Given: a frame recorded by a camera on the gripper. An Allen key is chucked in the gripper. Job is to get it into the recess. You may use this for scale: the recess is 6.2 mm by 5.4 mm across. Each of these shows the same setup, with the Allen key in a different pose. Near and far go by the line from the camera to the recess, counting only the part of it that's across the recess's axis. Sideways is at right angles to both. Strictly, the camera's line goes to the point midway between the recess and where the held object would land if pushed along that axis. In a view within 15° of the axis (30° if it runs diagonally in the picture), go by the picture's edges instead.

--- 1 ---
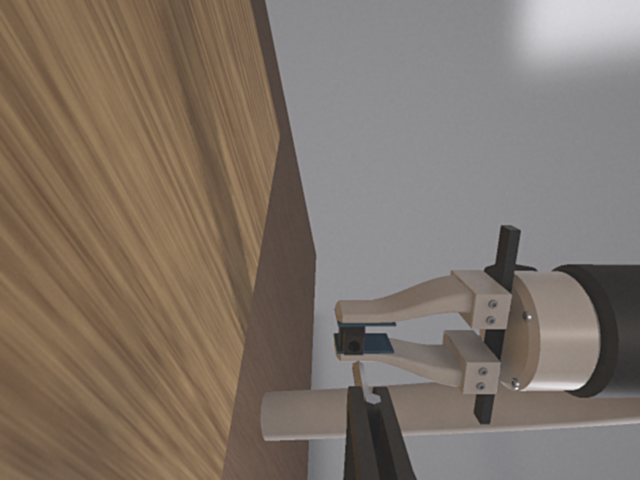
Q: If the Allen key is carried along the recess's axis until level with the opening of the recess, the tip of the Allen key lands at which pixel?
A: (354, 346)

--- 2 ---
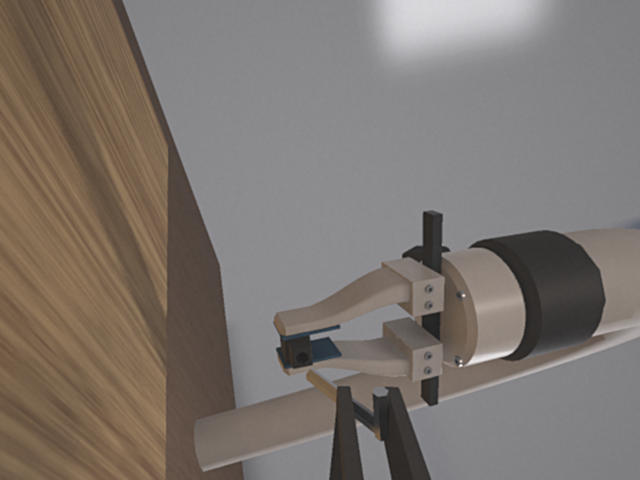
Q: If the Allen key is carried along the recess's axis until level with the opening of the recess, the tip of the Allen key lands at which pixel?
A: (303, 360)

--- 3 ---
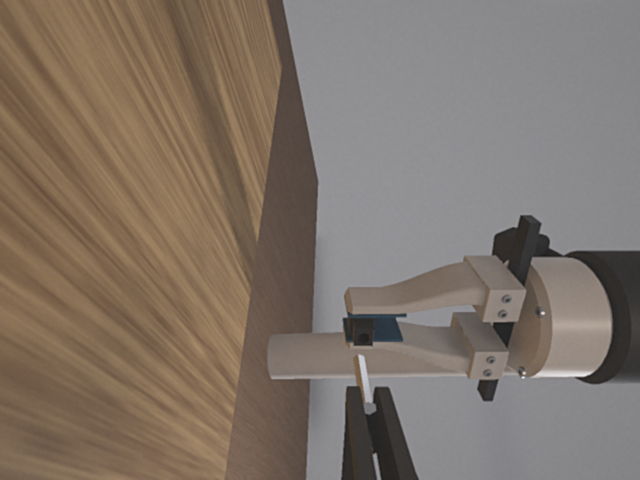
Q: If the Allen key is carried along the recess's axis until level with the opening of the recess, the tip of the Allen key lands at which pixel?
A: (355, 333)

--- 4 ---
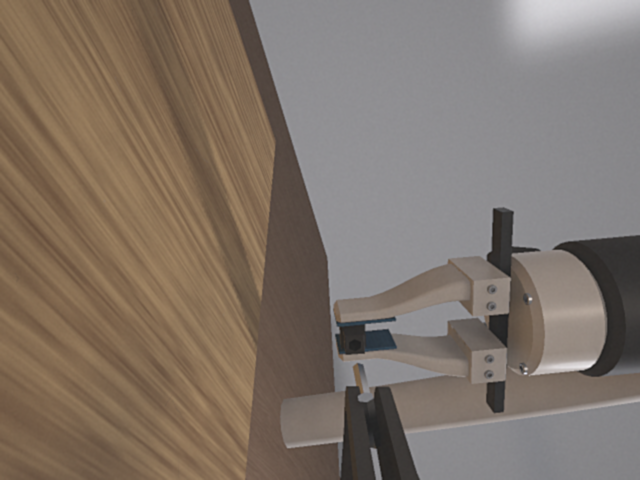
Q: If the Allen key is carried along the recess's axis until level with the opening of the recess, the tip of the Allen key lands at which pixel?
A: (355, 351)

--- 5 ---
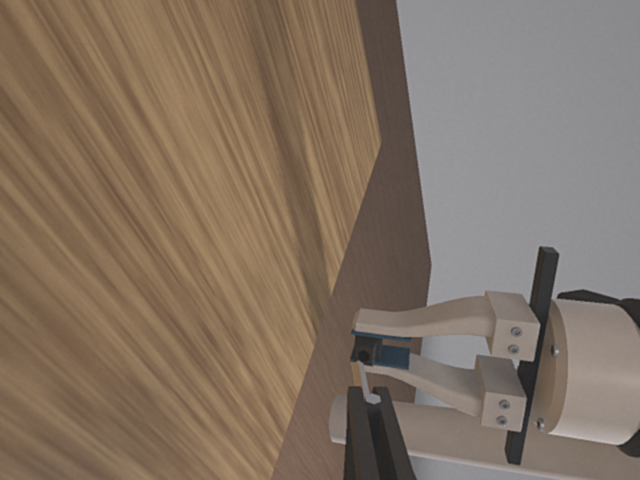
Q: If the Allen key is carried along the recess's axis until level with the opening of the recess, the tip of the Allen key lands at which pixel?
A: (363, 349)

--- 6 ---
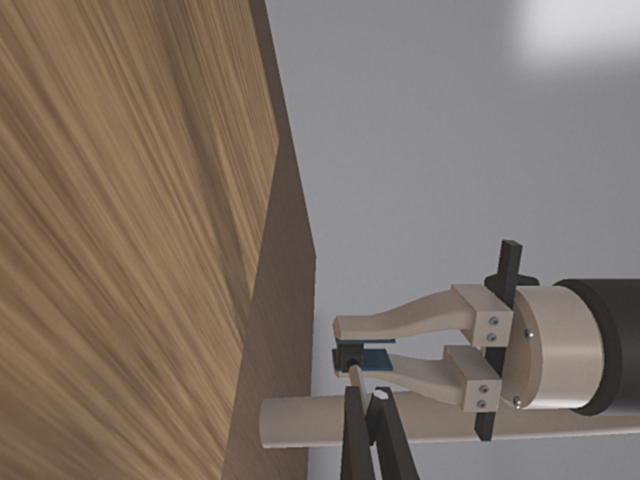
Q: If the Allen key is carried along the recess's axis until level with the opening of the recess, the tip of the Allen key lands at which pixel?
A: (352, 356)

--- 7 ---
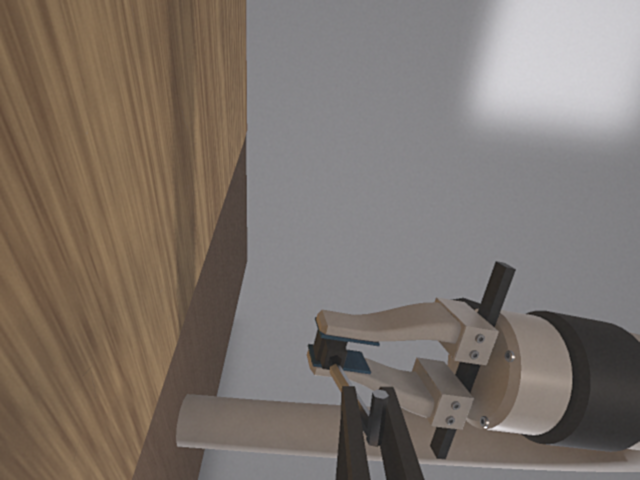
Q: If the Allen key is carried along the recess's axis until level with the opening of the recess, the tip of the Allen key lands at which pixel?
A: (333, 364)

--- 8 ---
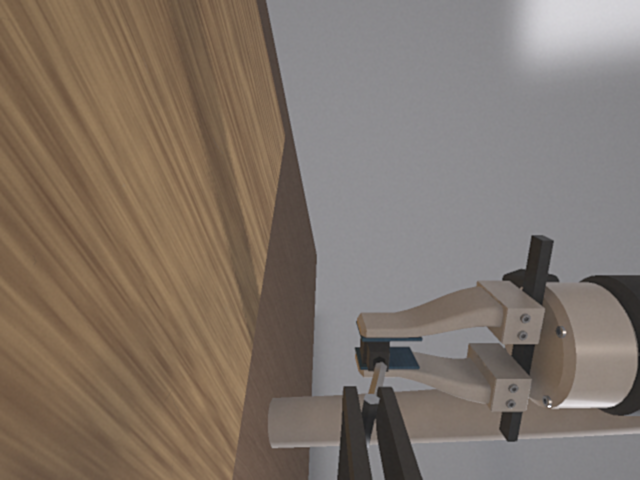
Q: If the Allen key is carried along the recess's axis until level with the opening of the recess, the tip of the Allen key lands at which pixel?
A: (378, 358)
